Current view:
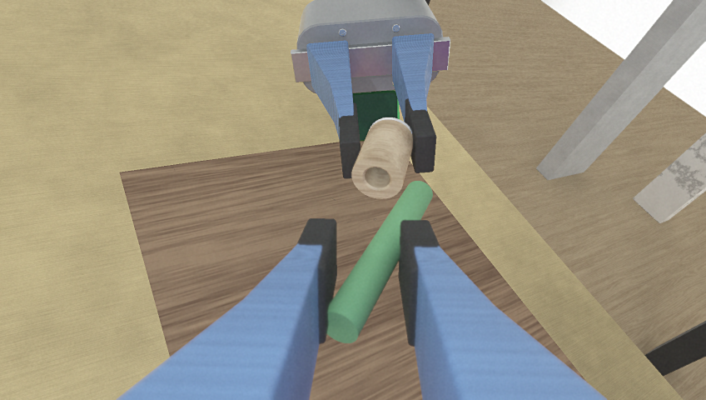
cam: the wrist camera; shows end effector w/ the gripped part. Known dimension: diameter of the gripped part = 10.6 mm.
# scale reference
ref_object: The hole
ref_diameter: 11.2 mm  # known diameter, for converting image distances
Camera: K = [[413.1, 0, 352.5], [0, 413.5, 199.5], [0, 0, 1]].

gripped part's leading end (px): [419, 192]
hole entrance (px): [377, 178]
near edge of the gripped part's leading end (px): [423, 181]
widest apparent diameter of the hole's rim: 26 px
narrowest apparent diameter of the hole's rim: 20 px
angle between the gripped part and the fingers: 27°
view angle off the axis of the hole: 40°
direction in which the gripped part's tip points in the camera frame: [0.41, -0.49, 0.77]
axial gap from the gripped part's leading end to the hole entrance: 10.2 mm
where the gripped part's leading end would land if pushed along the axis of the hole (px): [422, 176]
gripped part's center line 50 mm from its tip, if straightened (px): [397, 298]
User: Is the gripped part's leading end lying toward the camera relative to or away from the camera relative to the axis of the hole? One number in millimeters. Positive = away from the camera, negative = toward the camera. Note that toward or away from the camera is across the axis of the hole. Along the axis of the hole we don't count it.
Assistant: -7.5
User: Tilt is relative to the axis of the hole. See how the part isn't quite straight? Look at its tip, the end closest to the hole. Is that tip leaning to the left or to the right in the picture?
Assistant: Right
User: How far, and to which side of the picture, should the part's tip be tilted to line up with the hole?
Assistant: 11° to the left
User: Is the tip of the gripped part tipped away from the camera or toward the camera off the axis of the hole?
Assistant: away
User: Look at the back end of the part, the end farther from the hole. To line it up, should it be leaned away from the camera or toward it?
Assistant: Away
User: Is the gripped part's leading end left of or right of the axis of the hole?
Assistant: right
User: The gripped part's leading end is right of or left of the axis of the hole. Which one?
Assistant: right
